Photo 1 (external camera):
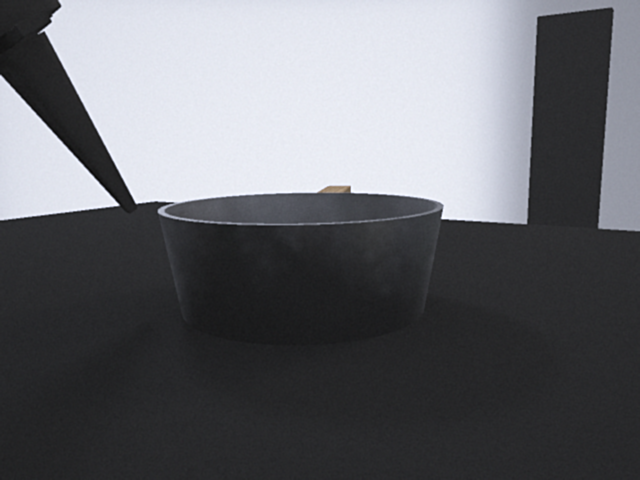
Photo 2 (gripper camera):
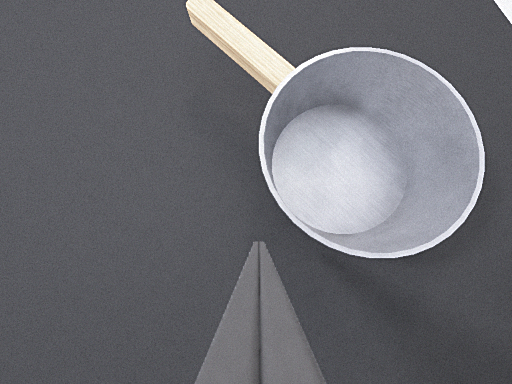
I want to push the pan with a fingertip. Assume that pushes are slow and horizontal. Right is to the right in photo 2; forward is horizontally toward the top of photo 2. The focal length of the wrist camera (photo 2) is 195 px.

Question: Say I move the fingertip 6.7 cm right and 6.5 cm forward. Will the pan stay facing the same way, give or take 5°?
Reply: Yes.

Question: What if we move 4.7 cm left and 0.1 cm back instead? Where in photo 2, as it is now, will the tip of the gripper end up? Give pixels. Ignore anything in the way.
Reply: [193, 245]

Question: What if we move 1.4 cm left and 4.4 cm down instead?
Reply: [244, 239]

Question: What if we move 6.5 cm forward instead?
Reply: [258, 157]

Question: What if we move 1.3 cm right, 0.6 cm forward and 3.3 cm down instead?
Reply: [273, 233]
